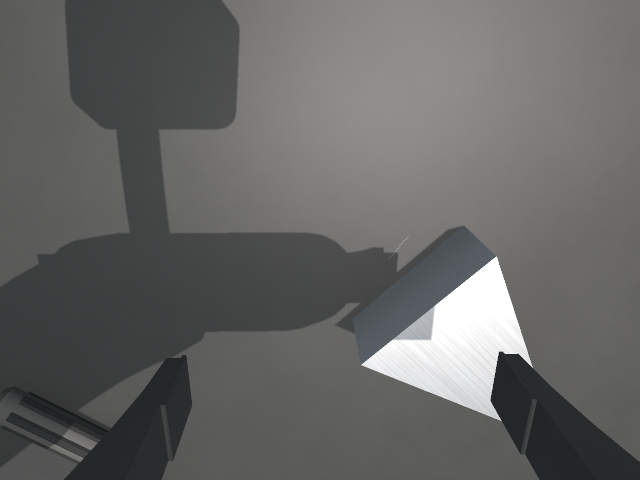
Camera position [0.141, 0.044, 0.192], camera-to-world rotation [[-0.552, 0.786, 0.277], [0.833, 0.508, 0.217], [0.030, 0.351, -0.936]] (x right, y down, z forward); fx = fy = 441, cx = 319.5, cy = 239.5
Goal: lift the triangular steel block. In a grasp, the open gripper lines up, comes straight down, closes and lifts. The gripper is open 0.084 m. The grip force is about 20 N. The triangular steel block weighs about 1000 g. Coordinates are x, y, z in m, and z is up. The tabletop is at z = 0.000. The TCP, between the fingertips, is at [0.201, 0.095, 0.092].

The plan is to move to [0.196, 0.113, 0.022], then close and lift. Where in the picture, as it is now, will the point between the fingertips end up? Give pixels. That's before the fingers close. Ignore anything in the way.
[371, 283]

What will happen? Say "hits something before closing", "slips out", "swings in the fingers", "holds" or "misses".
hits something before closing

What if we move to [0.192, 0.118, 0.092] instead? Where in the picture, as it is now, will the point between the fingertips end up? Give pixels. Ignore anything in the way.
[427, 391]

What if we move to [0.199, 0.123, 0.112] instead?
[447, 477]

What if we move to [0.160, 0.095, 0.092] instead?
[435, 265]
